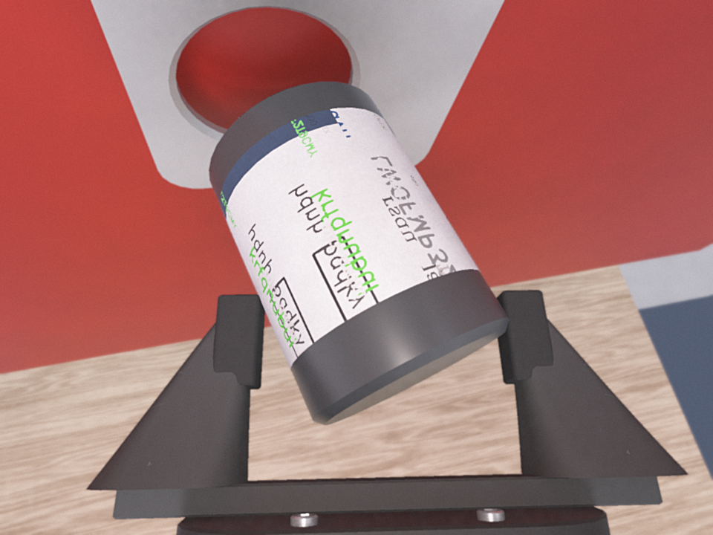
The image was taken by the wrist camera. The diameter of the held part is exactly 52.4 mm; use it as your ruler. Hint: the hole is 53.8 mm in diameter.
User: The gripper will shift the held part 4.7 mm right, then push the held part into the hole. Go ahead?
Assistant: No. That move goes the wrong way. Swing the held part's tail end 14.6° left, pivoting on its leading end. Move the held part 4.7 mm left. Then push it straight in.
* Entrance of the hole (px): [269, 90]
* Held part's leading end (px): [295, 149]
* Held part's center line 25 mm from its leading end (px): [331, 218]
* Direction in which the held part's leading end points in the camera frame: [-0.44, -0.84, 0.32]
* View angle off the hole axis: 46.9°
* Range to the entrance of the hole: 15.4 cm
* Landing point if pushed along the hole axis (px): [284, 88]
